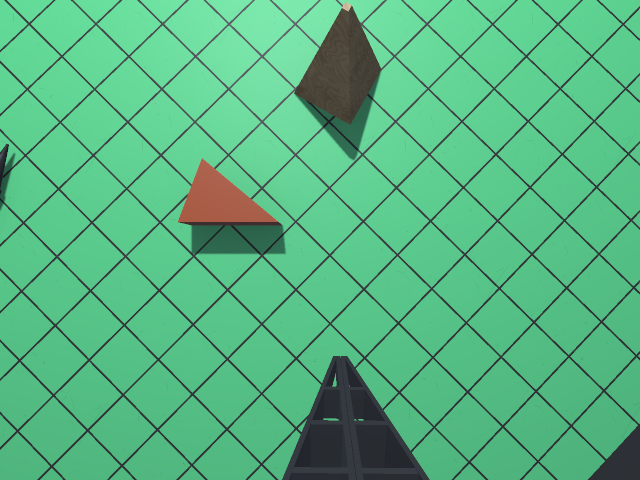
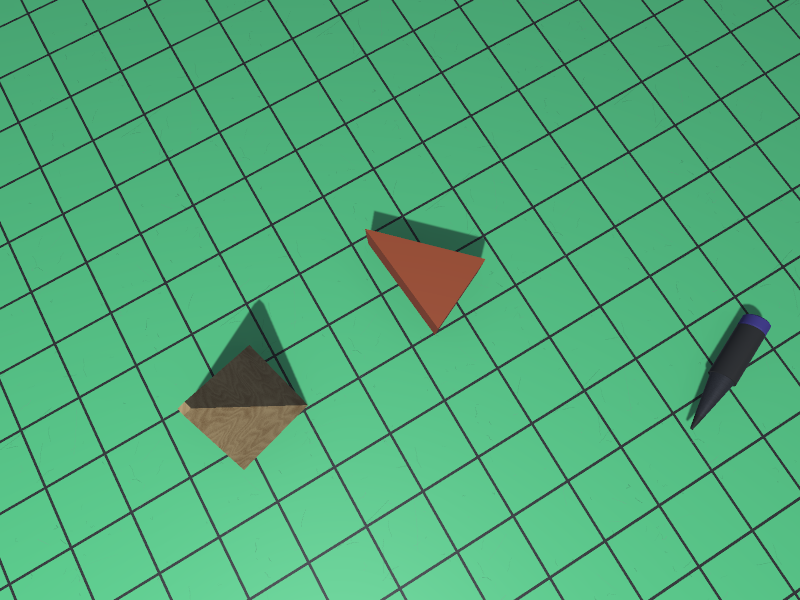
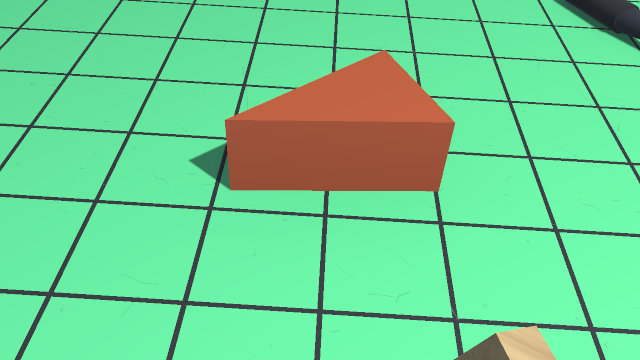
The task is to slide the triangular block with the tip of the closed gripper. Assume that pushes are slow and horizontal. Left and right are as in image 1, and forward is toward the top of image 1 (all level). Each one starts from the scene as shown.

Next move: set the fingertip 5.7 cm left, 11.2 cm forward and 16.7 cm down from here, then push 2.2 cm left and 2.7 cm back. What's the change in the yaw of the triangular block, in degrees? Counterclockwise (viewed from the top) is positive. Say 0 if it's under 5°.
-37

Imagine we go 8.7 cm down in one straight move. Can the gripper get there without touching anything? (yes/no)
yes

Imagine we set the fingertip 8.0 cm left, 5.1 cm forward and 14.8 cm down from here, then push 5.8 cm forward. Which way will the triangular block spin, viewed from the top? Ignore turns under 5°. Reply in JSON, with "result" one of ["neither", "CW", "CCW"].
{"result": "CCW"}

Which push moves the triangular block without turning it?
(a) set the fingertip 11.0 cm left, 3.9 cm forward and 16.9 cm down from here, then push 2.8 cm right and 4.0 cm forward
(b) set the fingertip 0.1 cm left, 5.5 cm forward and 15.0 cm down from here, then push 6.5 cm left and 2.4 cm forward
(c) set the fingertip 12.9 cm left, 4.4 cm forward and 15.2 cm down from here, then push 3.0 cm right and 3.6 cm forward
(b)

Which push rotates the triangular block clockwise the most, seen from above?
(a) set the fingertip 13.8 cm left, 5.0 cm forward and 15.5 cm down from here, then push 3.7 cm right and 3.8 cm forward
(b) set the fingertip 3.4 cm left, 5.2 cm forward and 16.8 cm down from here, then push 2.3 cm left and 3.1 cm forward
(a)
